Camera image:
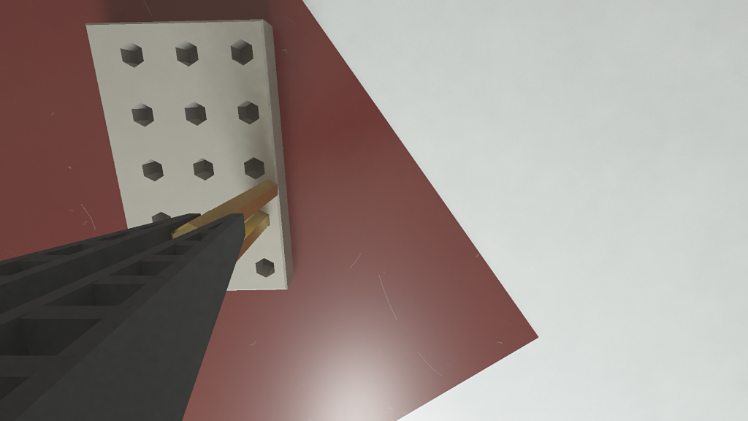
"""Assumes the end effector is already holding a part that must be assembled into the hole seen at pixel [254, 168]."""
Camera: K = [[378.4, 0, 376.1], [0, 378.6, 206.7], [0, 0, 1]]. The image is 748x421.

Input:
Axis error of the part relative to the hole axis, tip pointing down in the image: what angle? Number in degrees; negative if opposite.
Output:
4
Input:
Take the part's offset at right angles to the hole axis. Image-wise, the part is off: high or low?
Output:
Low
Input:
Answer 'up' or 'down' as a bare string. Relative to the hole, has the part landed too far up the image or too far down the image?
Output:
down
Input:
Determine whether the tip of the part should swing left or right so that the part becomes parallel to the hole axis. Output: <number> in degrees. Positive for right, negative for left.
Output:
2
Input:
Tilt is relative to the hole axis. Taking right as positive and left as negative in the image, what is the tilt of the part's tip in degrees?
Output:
-2°
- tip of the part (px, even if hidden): (268, 189)
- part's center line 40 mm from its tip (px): (242, 206)
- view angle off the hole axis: 20°
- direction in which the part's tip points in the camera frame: [-0.04, -0.20, 0.98]
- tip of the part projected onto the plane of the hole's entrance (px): (269, 189)
